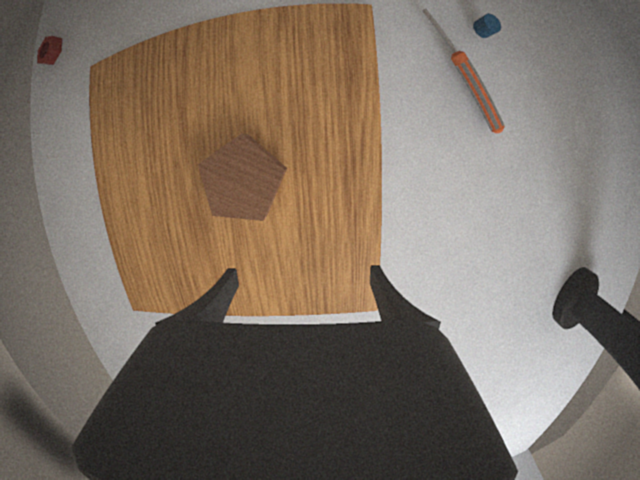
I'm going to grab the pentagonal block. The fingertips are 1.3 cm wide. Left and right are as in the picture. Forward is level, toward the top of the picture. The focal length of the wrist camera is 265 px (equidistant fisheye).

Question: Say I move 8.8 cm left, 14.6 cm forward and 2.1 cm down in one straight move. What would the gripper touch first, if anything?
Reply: Nothing

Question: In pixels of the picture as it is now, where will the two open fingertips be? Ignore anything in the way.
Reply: (124, 67) and (224, 38)

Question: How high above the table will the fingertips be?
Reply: 4.1 cm

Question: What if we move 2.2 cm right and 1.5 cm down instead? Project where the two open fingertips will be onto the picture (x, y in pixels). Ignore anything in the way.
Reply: (276, 266) and (397, 262)

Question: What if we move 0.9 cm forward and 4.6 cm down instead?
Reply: (253, 237) and (359, 234)
